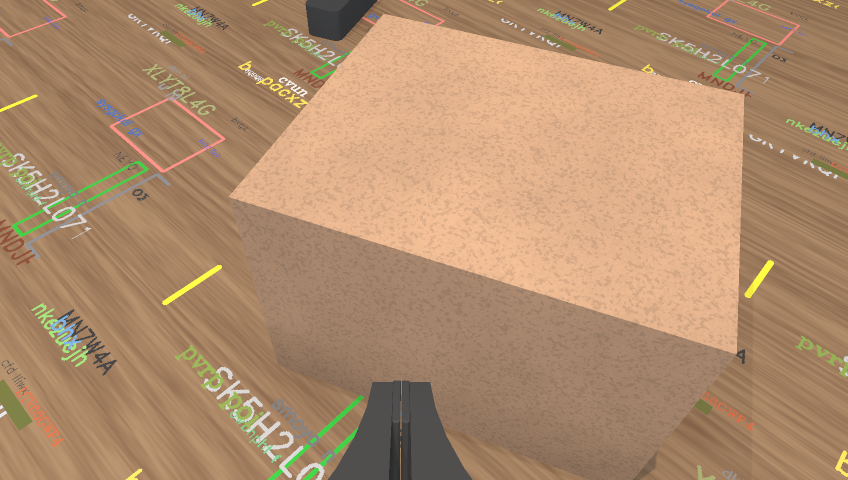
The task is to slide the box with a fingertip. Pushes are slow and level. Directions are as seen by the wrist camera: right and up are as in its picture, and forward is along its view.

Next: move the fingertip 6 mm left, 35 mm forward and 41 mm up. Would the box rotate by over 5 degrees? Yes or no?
Yes

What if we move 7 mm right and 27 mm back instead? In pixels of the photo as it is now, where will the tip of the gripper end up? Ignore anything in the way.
(438, 453)
